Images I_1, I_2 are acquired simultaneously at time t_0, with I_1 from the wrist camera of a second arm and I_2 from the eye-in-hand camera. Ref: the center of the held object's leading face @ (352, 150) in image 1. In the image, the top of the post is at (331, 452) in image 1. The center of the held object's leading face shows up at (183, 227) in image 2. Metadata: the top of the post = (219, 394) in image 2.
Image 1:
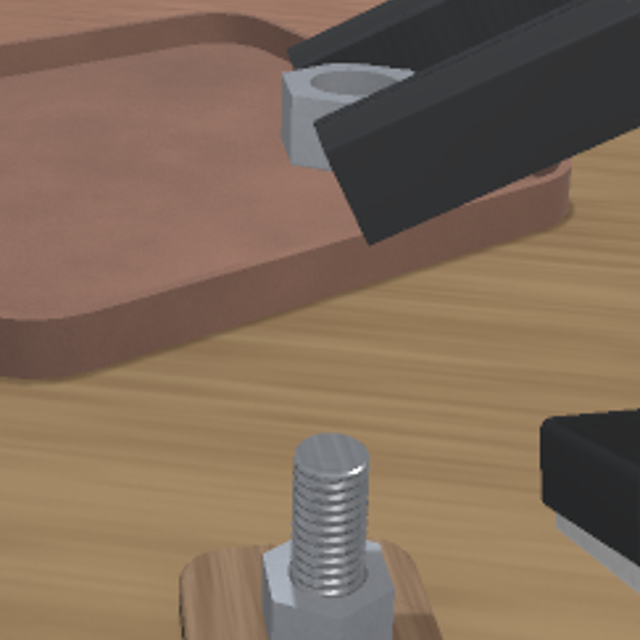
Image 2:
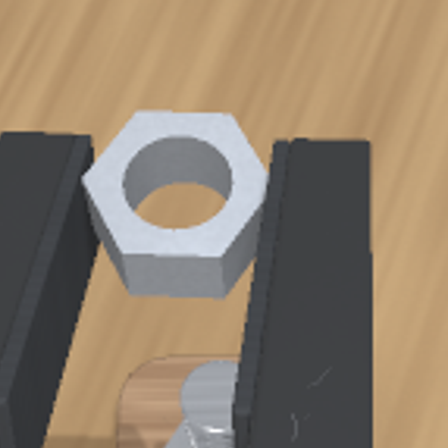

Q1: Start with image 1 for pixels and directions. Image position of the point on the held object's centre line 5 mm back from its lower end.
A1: (353, 110)
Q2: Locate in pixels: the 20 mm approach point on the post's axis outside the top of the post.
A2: (336, 312)
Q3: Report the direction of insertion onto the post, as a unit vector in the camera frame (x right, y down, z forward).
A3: [-0.03, 0.96, 0.29]
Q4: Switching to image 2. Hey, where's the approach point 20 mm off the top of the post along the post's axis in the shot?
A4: (203, 317)
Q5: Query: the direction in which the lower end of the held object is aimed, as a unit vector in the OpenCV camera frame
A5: [-0.05, 0.56, 0.83]
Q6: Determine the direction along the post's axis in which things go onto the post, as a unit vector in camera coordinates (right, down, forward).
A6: [-0.01, 0.56, 0.83]
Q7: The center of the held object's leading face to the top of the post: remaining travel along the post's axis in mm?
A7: 41.4 mm
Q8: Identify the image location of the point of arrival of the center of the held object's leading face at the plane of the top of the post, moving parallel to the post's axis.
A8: (219, 403)
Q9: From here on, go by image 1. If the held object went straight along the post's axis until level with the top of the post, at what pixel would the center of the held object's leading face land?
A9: (340, 451)
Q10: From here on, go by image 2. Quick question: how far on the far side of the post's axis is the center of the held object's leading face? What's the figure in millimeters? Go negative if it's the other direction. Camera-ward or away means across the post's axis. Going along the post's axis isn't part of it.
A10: -1.2
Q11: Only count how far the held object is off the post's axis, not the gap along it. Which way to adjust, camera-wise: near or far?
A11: Far.
